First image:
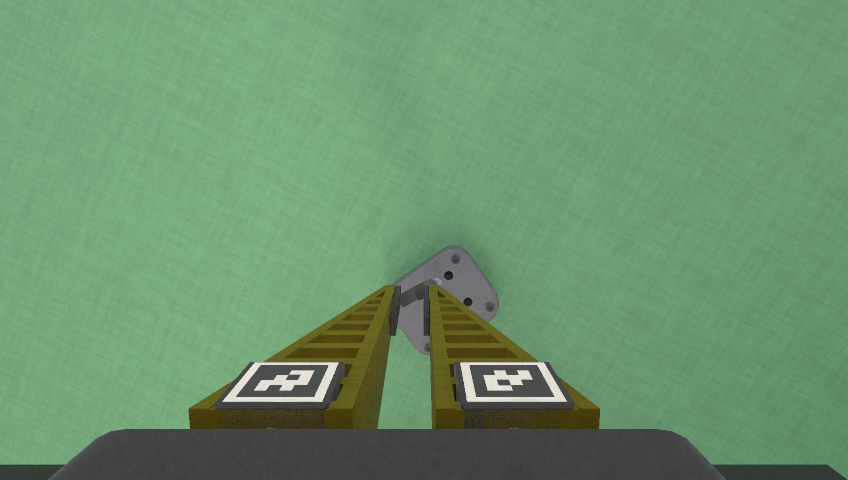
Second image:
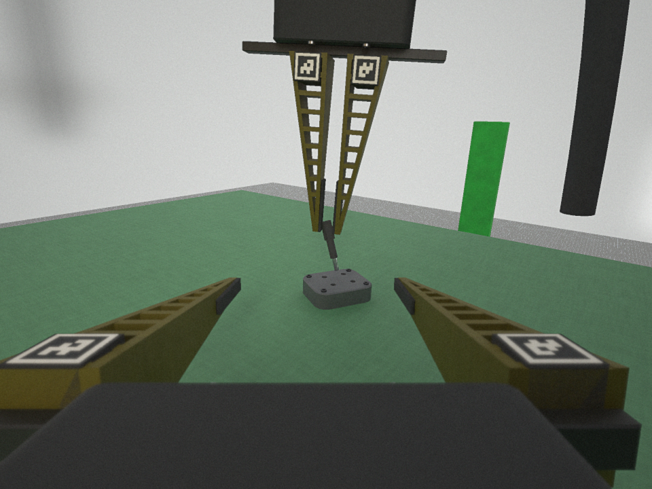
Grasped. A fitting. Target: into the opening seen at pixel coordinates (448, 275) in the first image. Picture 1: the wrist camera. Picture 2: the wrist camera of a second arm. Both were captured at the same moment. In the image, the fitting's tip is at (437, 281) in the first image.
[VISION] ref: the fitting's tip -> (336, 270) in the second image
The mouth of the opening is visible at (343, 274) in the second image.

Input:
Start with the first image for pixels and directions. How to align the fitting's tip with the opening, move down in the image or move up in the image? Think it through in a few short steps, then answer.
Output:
Tip at (437, 281), opening at (448, 275)
Gap along the axis ≈ 3.4 mm
Pushed straight in, it lands at (437, 280)
Its miss has a component of 4.6 px down in the image
Scale that way ≈ 2.21 px/mm
Offset = 4.6 / 2.21 = 2.1 mm
Answer: Up

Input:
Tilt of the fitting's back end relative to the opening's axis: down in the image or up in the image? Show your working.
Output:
Tip at (437, 281)
30 mm back along its center line: (414, 293)
If it were straight, that would be at (436, 301)
The difference has a component of 6.3 px up in the image
At about 2.55 px/mm, that's 6.3 / 2.55 = 2.5 mm
Its back end leans asin(2.5 / 30) = 5° that way, so its tip points down in the image
Answer: Up

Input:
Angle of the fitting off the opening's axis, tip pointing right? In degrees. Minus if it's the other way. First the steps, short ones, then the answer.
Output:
Tip at (437, 281)
30 mm back along its center line: (414, 293)
If it were straight, that would be at (436, 301)
The difference has a component of 21.6 px left
At about 2.64 px/mm, that's 21.6 / 2.64 = 8.2 mm
Its back end leans asin(8.2 / 30) = 16° that way, so its tip points right
Answer: 16
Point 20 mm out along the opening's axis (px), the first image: (448, 287)
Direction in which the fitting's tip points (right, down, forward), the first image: [0.32, -0.07, 0.95]
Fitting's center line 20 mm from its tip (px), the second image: (331, 244)
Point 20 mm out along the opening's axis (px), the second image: (344, 249)
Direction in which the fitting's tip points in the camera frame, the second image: [0.22, 0.96, 0.18]
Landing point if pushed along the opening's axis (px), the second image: (336, 274)

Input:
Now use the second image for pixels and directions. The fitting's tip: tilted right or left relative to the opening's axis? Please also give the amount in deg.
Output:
15° right

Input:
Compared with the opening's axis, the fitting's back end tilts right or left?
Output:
Left
